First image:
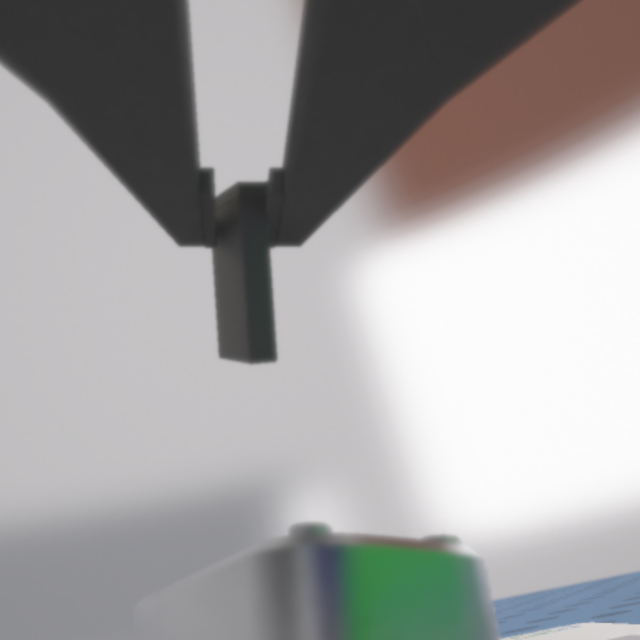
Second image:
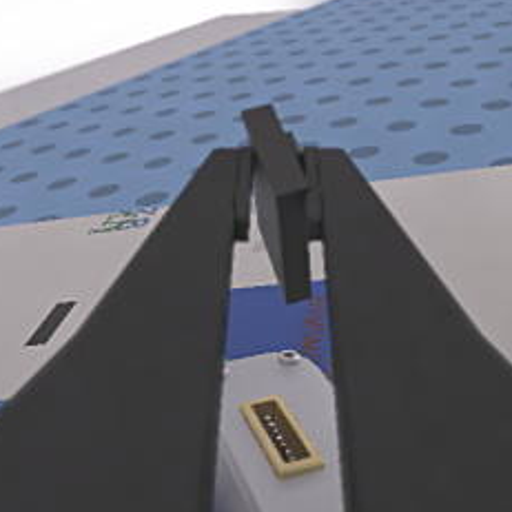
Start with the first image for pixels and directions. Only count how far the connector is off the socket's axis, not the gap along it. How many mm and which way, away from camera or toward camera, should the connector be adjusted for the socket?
1.6 mm away from the camera.
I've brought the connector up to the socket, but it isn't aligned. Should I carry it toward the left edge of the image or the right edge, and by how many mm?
The left edge, 0.8 mm
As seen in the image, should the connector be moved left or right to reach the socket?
Left
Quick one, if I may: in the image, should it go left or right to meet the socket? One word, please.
left
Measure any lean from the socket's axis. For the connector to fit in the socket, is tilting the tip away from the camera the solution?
No
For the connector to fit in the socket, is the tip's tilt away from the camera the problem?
Yes
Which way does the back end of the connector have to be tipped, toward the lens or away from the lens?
Away from the lens
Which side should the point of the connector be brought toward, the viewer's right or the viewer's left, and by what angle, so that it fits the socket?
The viewer's left, 3°
